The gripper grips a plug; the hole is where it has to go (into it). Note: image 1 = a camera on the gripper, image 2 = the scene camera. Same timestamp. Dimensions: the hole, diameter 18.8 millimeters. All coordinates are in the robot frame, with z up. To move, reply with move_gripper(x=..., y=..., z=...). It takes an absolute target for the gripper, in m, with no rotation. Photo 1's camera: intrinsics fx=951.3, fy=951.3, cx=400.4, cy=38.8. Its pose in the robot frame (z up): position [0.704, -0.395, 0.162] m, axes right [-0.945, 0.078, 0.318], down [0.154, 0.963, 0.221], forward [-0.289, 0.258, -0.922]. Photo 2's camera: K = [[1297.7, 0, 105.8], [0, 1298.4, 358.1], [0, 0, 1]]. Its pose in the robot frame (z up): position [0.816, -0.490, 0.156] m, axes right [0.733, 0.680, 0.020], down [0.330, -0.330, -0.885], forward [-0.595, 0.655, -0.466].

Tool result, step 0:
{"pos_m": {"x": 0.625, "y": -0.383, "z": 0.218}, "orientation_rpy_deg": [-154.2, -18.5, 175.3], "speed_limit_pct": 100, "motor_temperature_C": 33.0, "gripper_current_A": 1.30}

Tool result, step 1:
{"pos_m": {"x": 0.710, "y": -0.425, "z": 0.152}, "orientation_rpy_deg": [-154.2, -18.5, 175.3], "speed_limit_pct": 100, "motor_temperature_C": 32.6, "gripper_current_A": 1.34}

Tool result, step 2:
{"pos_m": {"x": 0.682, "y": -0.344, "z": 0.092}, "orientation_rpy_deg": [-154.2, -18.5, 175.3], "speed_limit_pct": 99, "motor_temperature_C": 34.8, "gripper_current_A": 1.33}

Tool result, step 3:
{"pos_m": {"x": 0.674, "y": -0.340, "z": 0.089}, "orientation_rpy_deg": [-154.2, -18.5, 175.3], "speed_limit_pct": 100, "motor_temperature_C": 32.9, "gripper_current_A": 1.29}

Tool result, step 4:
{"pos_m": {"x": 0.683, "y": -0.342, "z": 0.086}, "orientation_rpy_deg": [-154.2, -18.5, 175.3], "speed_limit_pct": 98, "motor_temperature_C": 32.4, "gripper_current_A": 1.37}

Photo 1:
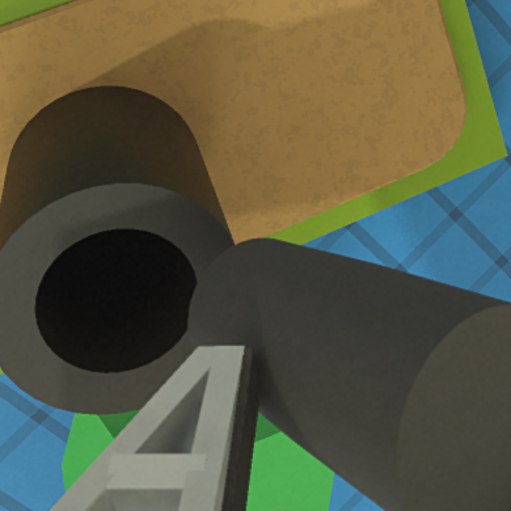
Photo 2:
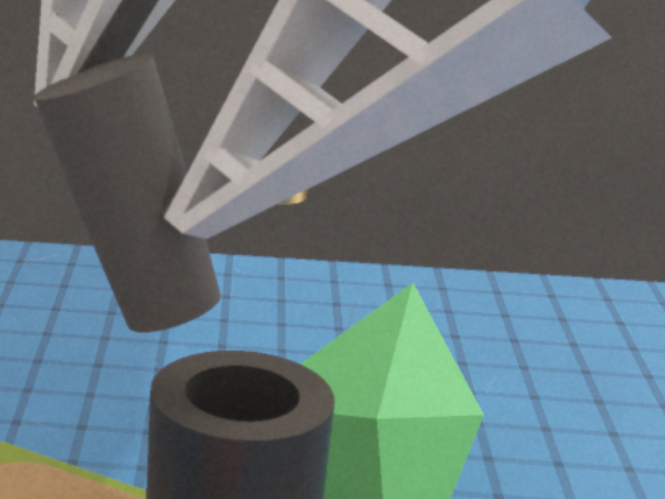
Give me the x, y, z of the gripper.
{"x": 0.683, "y": -0.342, "z": 0.086}
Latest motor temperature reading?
32.4 C
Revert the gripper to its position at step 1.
move_gripper(x=0.710, y=-0.425, z=0.152)
